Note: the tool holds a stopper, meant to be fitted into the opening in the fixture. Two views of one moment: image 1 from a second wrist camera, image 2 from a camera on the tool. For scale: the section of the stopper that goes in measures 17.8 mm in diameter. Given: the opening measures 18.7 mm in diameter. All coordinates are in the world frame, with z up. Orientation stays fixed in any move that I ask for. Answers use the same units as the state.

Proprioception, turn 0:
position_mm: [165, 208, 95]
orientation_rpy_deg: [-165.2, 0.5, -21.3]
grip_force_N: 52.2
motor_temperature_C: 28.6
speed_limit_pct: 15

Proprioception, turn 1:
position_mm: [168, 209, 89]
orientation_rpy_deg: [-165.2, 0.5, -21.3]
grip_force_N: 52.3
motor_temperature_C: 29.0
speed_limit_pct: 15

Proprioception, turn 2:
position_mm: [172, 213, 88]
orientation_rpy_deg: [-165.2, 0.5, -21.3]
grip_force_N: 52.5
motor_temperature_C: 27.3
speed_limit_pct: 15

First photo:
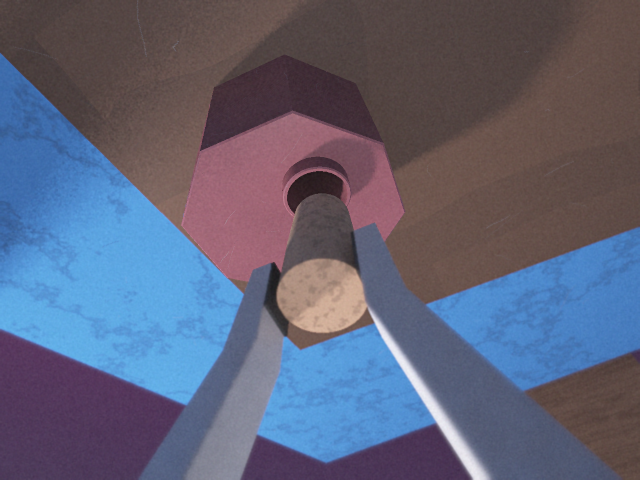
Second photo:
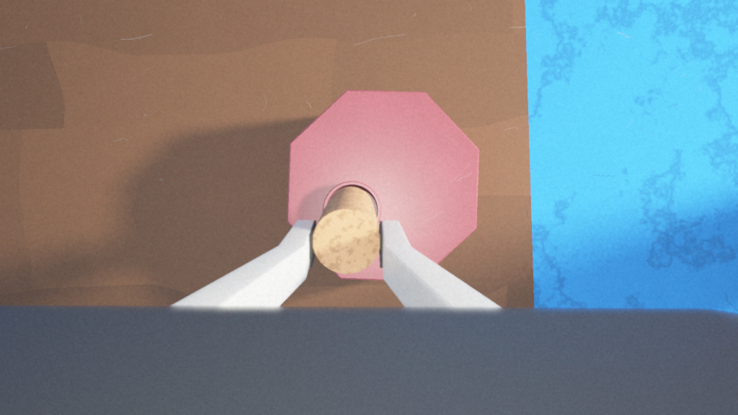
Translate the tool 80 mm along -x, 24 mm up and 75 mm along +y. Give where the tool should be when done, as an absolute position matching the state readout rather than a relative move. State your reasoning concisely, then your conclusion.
Now at [172, 213, 88]
Move by [-80, 75, 24]
x: 172 - 80 = 92
y: 213 + 75 = 288
z: 88 + 24 = 112
=> [92, 288, 112]
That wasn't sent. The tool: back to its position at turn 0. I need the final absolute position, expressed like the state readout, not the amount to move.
[165, 208, 95]
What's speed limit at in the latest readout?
15%
